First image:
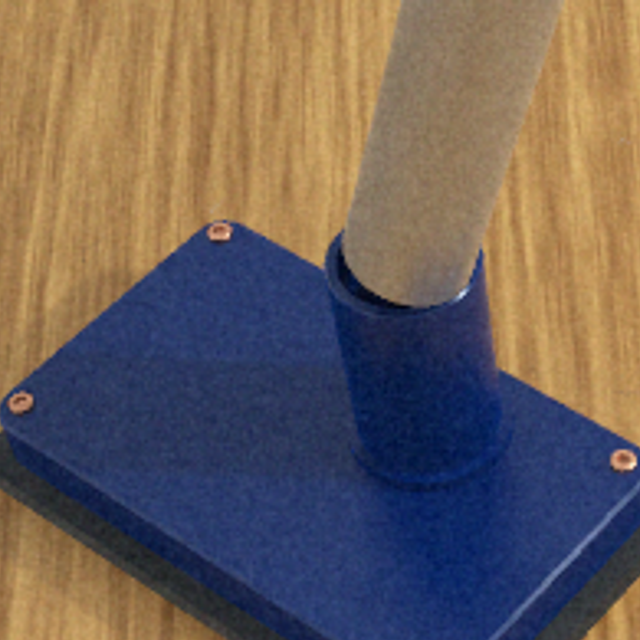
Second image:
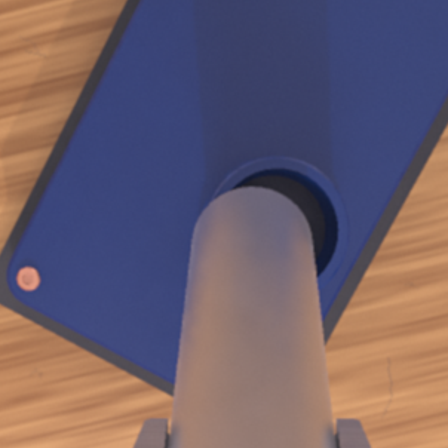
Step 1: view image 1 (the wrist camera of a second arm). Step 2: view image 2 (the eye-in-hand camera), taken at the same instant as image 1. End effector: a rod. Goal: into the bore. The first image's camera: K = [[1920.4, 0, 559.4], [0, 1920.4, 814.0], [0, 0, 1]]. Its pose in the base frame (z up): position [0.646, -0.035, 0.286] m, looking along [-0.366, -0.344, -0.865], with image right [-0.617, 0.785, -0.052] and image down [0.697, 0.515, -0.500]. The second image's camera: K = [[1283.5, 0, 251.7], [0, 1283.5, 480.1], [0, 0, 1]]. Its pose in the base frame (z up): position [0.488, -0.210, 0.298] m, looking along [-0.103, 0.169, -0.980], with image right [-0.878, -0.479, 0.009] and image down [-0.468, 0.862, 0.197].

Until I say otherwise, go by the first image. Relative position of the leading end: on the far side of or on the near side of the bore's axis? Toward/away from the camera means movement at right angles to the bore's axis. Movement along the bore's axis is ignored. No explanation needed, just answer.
Near side
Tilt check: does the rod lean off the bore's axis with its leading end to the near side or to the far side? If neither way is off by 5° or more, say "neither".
Far side
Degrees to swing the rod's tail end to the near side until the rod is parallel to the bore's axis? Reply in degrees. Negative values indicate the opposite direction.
-7
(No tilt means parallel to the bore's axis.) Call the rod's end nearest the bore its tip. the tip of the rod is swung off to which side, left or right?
left
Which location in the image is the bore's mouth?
(403, 258)
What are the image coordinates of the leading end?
(407, 253)
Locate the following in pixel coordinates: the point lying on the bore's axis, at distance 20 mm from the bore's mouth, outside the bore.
(387, 162)
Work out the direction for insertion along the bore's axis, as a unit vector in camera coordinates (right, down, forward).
[0.05, 0.50, 0.86]
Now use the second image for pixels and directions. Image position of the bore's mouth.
(277, 231)
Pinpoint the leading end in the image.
(252, 245)
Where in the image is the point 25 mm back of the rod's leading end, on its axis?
(252, 299)
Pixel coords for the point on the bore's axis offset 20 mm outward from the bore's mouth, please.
(280, 232)
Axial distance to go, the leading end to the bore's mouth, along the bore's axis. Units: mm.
5.8 mm
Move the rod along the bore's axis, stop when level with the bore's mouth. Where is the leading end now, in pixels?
(251, 245)
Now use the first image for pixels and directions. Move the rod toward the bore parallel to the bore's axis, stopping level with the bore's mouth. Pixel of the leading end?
(412, 280)
